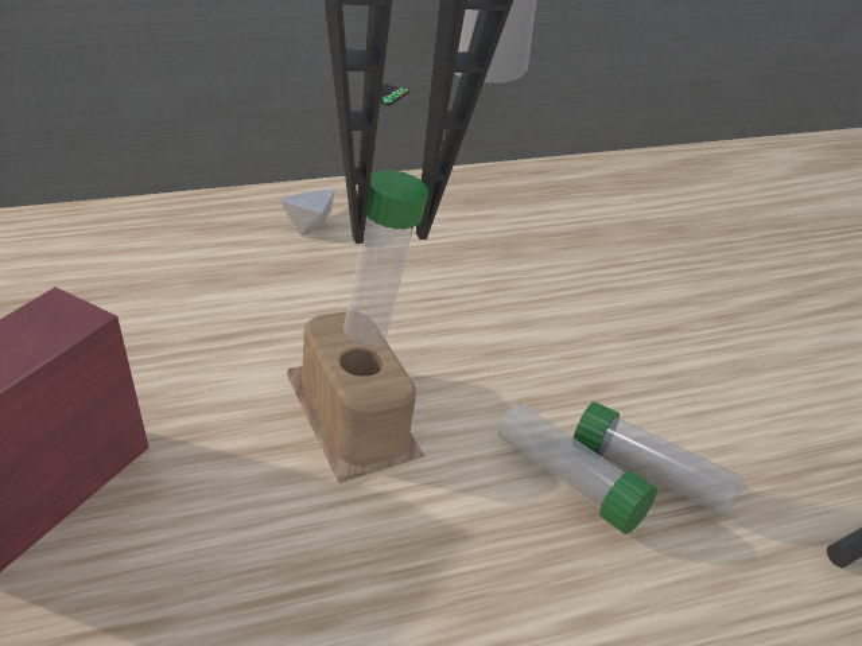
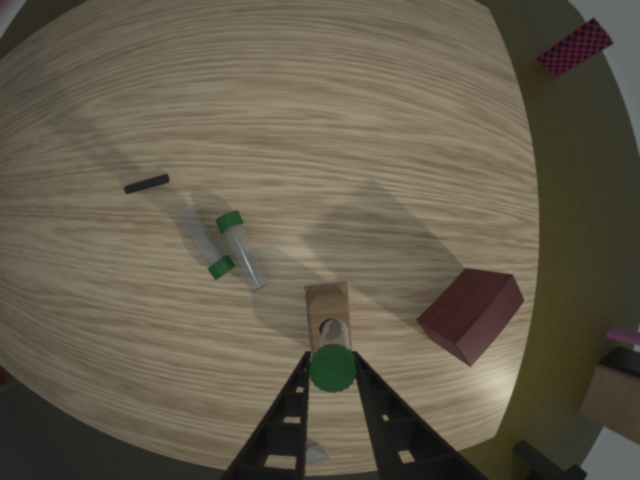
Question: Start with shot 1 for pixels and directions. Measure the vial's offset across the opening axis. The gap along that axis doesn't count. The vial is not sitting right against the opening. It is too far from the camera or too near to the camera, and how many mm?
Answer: Too near to the camera, by 7.1 mm.
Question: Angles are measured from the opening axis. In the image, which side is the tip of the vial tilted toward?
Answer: Left
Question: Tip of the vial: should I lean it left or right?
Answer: Right.
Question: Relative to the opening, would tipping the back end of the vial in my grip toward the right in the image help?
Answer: No
